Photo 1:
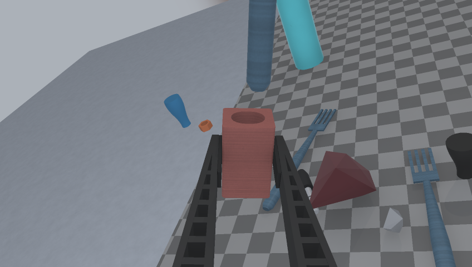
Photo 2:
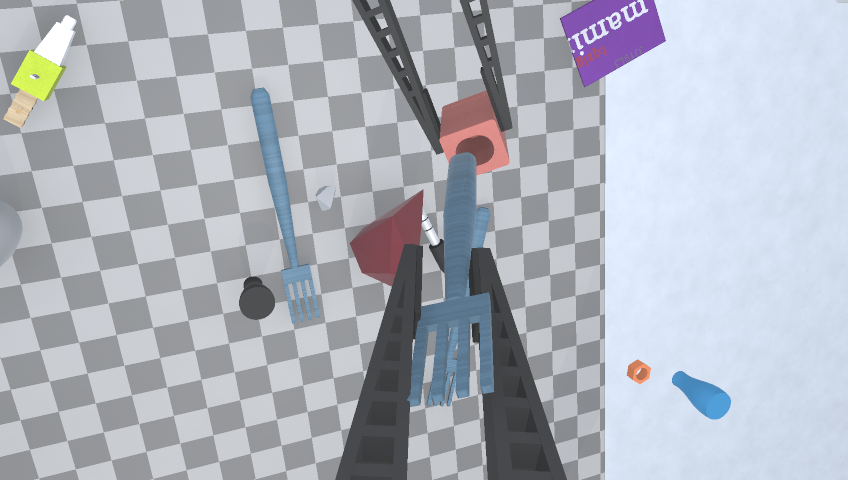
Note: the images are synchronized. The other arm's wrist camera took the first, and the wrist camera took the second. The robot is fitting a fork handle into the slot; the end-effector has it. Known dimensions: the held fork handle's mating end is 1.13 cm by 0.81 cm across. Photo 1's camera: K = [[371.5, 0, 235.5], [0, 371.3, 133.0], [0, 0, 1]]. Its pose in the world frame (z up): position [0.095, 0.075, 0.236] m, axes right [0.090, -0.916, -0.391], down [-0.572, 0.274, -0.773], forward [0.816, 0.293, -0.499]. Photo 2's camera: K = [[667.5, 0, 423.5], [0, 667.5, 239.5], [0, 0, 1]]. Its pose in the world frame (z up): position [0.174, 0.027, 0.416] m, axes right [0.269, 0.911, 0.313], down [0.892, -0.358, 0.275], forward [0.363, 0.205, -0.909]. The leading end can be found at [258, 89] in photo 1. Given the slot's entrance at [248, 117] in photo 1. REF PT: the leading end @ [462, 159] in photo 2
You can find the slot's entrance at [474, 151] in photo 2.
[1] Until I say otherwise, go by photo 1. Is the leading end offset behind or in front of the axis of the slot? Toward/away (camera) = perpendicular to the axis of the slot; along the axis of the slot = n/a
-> in front

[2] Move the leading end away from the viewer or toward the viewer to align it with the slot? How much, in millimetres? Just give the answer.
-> away, 4.8 mm

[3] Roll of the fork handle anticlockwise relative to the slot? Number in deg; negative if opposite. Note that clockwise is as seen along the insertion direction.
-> -6

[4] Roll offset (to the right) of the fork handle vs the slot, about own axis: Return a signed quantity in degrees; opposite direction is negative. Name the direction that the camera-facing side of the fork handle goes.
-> -6

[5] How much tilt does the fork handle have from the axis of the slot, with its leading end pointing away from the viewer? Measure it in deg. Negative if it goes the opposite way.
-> 4

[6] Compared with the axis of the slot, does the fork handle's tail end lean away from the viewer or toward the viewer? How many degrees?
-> toward, 4°

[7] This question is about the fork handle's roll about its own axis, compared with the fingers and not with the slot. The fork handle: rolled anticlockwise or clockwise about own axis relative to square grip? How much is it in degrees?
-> anticlockwise, 19°

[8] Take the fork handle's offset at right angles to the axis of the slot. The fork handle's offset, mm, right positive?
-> 4.2 mm

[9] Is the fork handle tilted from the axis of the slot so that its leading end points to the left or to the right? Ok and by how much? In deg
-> 0°

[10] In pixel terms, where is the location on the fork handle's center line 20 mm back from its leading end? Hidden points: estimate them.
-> [260, 48]

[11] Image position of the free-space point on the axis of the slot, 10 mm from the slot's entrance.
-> [248, 98]

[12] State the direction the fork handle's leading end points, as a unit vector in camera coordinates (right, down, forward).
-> [-0.02, 0.84, 0.54]

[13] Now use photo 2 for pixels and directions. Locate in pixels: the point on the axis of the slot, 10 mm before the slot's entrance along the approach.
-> [475, 160]

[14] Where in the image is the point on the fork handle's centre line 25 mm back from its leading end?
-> [461, 181]

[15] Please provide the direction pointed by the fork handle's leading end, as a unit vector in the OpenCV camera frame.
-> [0.07, -0.44, 0.90]

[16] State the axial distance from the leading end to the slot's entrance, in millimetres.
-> 17.1 mm

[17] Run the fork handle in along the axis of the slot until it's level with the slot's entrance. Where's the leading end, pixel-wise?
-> [462, 144]

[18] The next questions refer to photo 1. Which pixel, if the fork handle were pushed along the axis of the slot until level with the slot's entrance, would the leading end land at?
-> [256, 122]

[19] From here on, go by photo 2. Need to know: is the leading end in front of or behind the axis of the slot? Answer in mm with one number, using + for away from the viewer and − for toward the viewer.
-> -3.6

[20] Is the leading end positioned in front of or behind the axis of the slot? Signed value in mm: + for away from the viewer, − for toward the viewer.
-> -3.6
